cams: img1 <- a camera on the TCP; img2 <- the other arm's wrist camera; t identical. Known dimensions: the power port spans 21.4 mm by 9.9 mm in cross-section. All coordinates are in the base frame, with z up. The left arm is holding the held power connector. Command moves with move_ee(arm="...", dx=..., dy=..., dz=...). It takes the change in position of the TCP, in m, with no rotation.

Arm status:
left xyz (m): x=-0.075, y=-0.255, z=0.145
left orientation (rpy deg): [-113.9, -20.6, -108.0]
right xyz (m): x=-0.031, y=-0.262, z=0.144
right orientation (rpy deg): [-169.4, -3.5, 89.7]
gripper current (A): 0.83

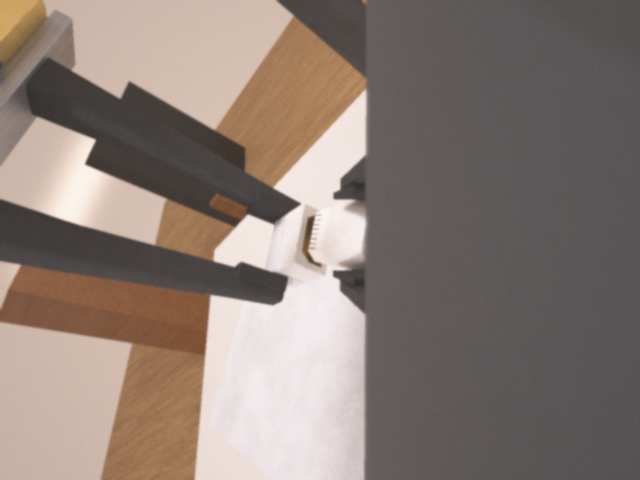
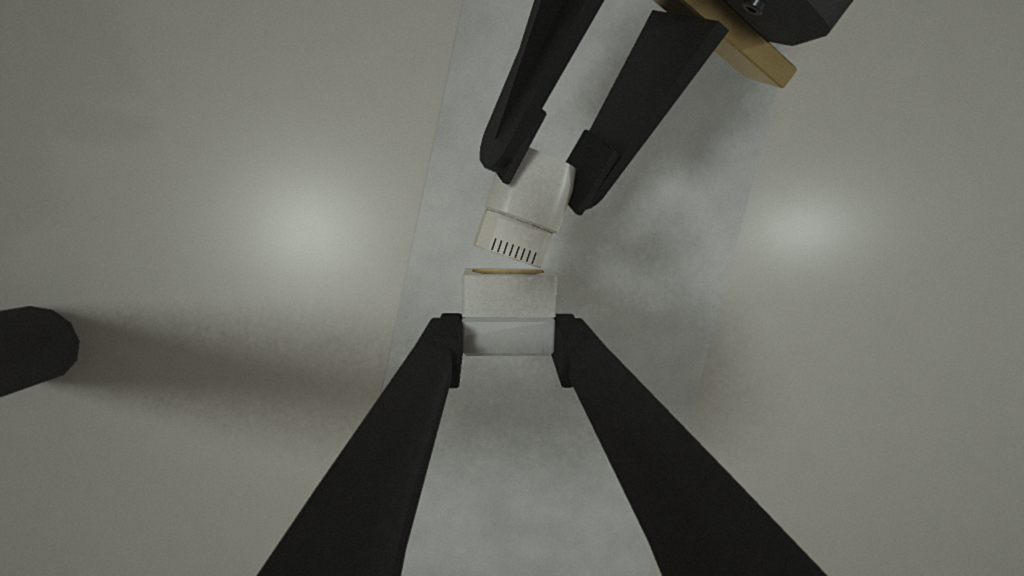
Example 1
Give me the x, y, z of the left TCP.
x=-0.075, y=-0.255, z=0.145

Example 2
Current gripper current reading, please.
0.83 A

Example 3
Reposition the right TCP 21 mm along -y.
move_ee(arm="right", dx=0.000, dy=-0.021, dz=0.000)
